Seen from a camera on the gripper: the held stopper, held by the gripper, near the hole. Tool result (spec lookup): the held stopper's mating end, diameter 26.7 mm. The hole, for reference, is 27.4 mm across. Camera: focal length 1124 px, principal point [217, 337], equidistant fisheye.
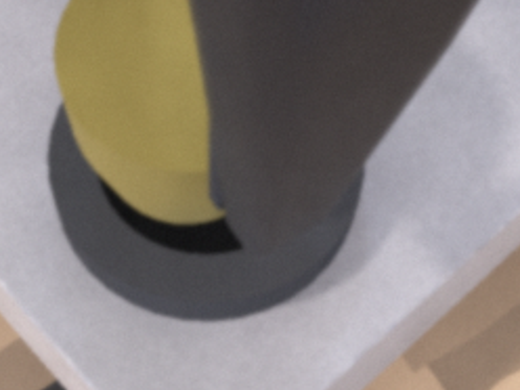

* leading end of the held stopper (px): [185, 145]
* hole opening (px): [206, 151]
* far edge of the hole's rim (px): [204, 56]
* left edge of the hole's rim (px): [95, 154]
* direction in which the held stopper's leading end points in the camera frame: [-0.04, 0.27, 0.96]
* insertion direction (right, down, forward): [-0.01, 0.29, 0.96]
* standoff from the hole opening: 0.6 mm
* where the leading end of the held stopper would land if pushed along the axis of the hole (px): [185, 148]
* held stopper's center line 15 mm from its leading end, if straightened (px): [183, 85]
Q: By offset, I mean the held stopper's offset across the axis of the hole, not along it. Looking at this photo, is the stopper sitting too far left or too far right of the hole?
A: It's sitting too far left.
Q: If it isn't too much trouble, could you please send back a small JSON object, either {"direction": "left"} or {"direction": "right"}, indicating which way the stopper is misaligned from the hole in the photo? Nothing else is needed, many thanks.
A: {"direction": "left"}
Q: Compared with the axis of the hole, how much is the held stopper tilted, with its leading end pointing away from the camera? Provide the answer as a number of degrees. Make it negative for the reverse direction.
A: 1
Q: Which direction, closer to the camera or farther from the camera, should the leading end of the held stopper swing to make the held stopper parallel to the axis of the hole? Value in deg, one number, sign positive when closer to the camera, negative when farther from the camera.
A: 1
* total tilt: 2°
